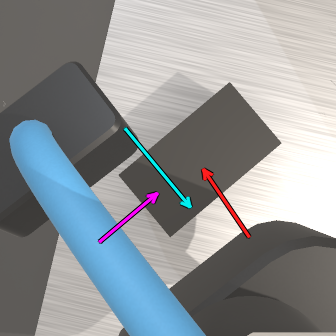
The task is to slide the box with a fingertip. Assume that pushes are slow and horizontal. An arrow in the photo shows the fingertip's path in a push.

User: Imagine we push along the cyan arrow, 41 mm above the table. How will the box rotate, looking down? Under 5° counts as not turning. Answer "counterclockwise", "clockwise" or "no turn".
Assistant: counterclockwise

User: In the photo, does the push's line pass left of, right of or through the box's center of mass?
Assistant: Left of it

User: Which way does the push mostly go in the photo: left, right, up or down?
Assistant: down

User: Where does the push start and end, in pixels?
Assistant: From (125, 129) to (189, 206)
